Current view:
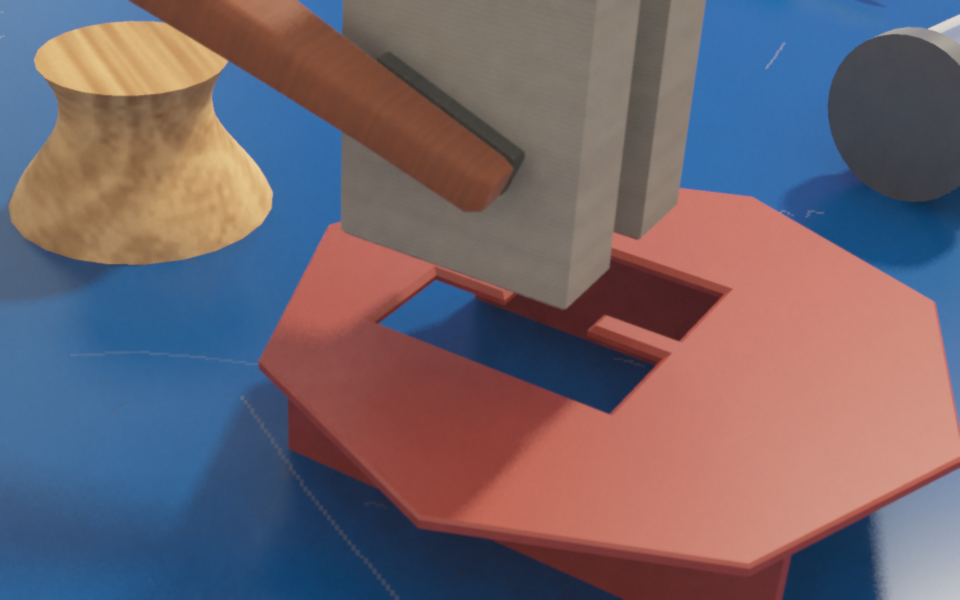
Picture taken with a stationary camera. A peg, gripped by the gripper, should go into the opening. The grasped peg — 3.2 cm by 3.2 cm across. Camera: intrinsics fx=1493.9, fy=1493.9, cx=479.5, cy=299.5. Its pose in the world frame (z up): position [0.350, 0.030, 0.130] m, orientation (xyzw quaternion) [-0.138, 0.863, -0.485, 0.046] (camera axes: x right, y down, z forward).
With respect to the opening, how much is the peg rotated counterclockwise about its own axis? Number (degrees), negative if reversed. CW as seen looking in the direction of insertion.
+1.1
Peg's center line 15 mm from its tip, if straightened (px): x=521, y=116
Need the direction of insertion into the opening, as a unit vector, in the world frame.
[0.00, 0.00, -1.00]
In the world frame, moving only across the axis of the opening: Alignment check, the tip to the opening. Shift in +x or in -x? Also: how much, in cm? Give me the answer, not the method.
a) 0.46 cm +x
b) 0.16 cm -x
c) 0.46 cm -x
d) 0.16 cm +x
c
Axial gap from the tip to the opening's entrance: 1.66 cm
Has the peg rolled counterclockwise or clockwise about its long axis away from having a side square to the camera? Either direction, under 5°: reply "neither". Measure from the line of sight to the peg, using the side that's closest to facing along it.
Clockwise
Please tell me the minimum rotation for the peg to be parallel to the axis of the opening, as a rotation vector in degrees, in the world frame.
[0, 0, 0]
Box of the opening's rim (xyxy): [390, 216, 714, 408]
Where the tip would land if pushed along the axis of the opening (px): x=505, y=329
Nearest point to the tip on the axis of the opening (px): x=564, y=198
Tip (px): x=513, y=222
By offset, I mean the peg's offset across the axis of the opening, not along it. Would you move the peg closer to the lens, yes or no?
No
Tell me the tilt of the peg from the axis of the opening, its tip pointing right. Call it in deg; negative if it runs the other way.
0.0
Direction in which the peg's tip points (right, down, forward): [-0.05, 0.85, 0.53]
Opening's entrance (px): x=554, y=303
